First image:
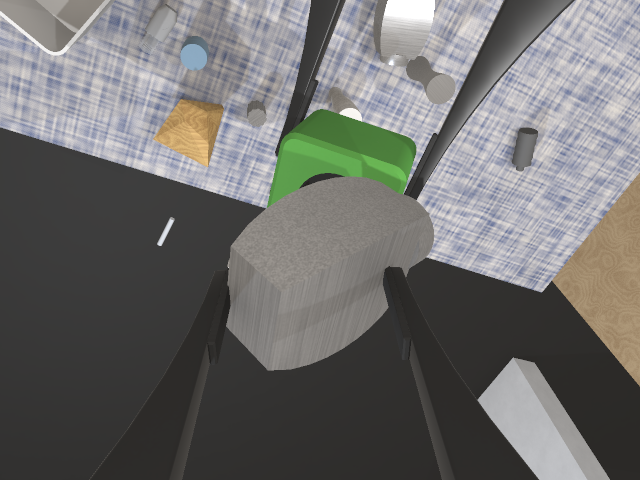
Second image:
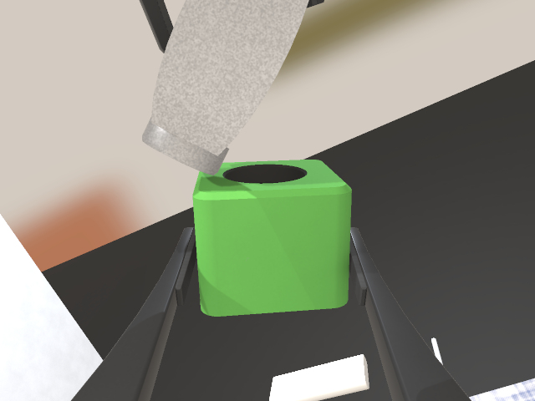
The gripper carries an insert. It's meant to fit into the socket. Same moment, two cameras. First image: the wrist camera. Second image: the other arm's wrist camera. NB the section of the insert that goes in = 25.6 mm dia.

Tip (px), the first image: [404, 227]
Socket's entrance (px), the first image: [331, 209]
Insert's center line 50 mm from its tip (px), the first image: [299, 283]
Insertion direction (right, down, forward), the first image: [0.25, -0.43, 0.86]
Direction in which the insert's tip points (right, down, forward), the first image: [0.70, -0.32, 0.63]
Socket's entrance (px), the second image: [265, 173]
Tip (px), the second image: [179, 157]
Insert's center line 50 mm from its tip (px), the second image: [250, 11]
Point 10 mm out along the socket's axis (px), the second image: [264, 143]
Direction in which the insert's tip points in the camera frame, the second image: [-0.45, 0.89, 0.06]
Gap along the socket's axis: 7.5 mm
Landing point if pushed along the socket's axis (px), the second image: [180, 181]
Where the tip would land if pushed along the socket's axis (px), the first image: [407, 218]
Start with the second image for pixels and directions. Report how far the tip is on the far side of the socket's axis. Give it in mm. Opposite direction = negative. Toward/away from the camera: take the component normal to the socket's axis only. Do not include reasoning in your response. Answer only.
-6.1
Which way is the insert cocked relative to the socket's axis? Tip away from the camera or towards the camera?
Towards
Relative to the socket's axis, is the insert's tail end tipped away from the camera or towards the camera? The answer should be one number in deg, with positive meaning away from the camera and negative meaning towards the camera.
+8
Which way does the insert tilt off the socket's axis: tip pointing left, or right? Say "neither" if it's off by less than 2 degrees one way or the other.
Left
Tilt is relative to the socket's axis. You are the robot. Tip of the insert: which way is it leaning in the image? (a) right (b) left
b
